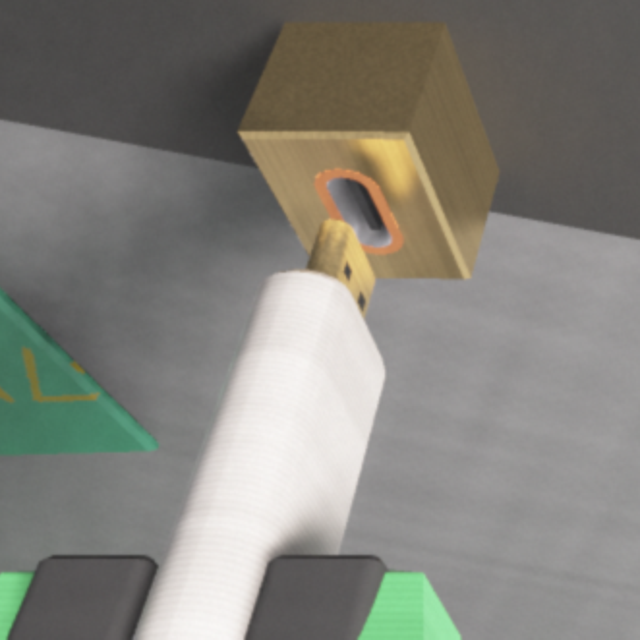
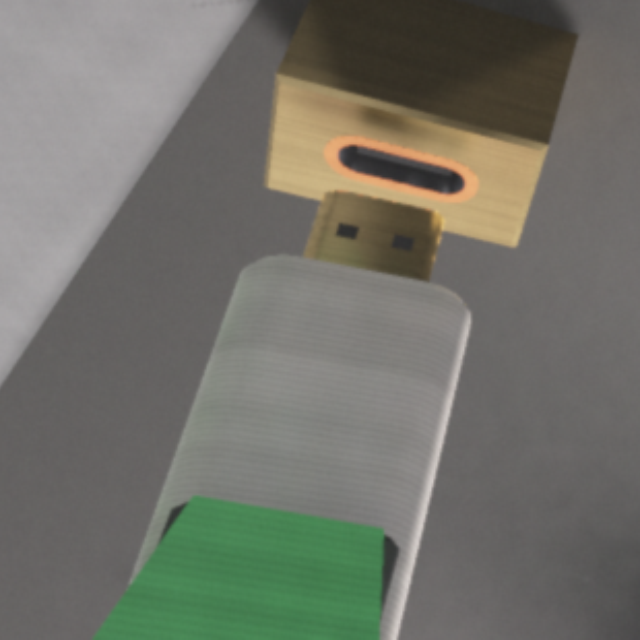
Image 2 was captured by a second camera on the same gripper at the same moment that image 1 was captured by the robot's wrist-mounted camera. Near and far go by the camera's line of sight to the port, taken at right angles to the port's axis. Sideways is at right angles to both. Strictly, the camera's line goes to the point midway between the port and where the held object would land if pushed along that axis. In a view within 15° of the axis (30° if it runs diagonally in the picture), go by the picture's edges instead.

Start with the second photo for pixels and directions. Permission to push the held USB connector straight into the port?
No. Tilt the held USB connector's back end 3° to the left and 3° toward the viewer, pivoting on its tip. Then guide it straight in.
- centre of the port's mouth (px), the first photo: x=360, y=213
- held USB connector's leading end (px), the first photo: x=348, y=252
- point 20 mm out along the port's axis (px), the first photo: x=279, y=446
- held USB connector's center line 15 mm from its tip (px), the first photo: x=296, y=423
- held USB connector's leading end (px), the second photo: x=384, y=207
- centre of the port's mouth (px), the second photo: x=402, y=169
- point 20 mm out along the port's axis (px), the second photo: x=314, y=411
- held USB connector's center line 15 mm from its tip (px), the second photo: x=328, y=399
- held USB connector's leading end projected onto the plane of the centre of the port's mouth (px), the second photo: x=398, y=169
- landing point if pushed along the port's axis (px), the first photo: x=361, y=214
